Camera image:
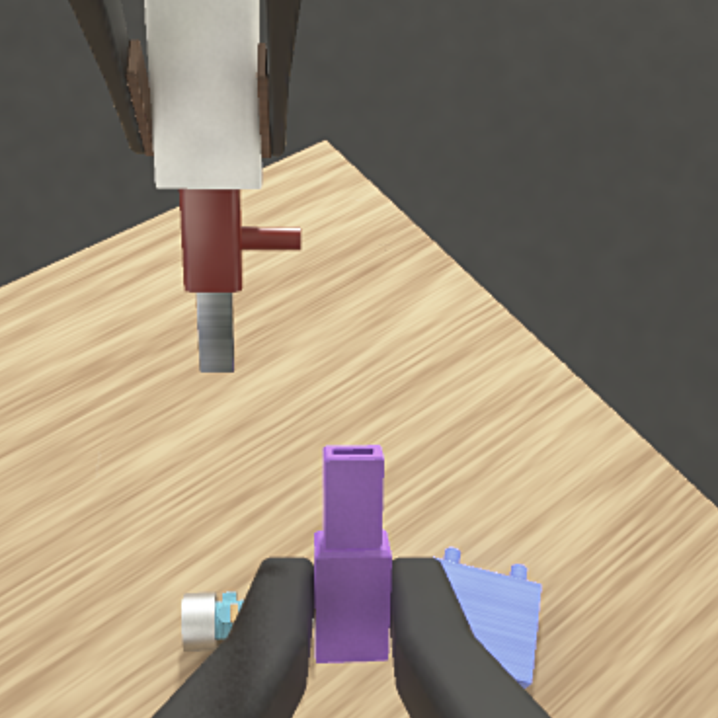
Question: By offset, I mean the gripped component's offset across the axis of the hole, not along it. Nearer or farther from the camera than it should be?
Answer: farther

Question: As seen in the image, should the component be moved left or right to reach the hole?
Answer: Right

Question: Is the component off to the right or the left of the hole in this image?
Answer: The left

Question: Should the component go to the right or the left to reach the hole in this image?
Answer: The right
